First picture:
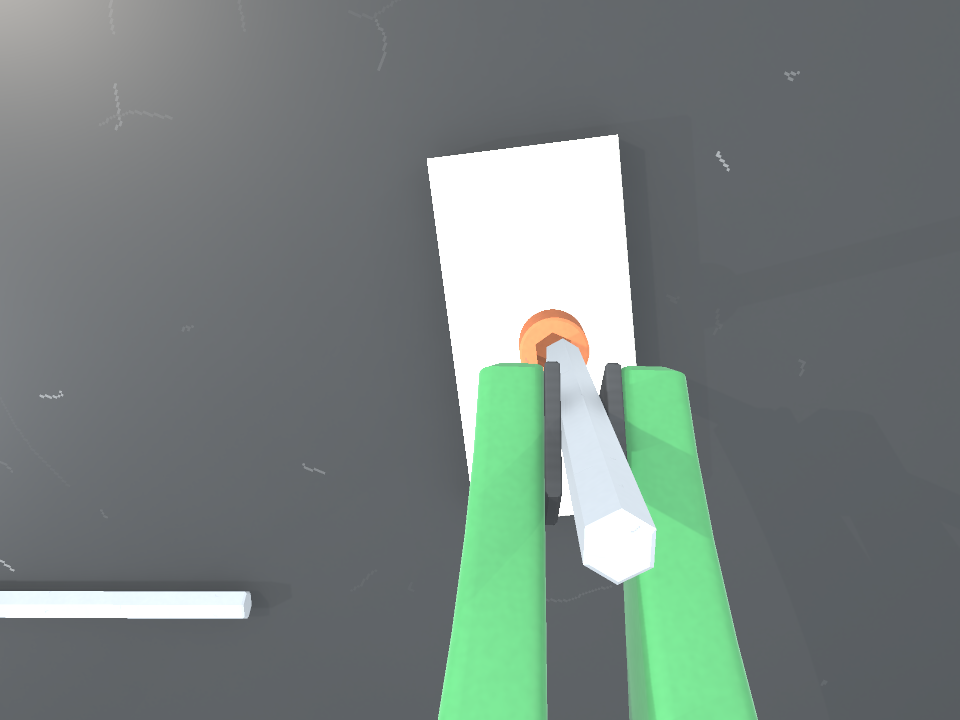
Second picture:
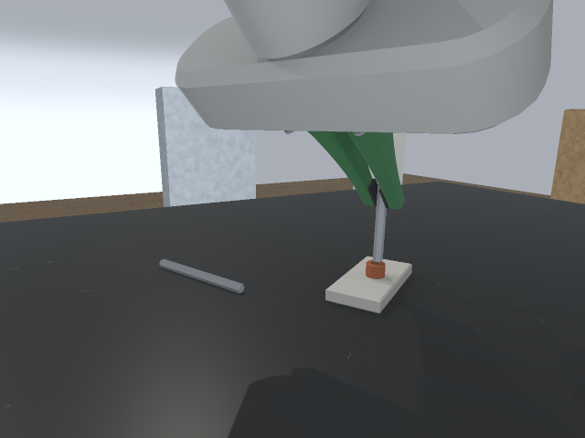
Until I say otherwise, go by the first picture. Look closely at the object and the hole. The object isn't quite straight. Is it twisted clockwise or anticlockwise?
clockwise
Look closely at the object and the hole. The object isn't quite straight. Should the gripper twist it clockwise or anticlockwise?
anticlockwise
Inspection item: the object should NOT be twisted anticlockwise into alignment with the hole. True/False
False
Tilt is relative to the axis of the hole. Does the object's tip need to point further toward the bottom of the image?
No
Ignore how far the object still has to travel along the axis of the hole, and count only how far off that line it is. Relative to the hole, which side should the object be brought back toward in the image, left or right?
Left
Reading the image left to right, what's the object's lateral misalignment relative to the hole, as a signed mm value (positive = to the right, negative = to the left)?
+1 mm
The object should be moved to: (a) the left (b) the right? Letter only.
a
